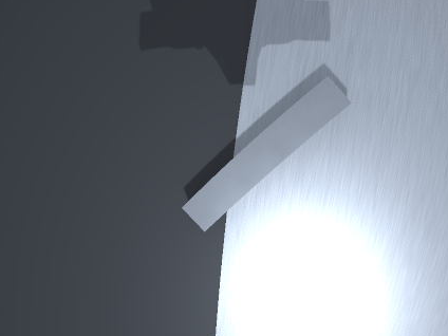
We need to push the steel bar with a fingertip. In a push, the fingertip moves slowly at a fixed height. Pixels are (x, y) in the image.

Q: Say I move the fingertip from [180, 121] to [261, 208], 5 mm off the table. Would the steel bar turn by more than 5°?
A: Yes.
